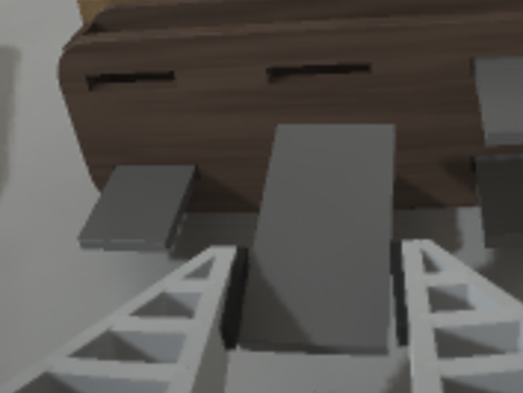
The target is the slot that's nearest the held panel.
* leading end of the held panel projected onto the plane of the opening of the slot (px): [346, 68]
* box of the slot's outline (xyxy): [265, 62, 372, 85]
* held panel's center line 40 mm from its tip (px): [317, 298]
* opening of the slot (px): [318, 74]
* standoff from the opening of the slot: 25.5 mm
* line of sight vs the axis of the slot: 30°
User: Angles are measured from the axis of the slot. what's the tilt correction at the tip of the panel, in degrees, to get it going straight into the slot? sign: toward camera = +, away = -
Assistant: -11°
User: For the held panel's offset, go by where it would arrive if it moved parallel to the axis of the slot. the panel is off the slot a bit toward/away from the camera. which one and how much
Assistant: toward, 2.8 mm
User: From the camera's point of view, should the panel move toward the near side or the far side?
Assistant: Toward the far side.
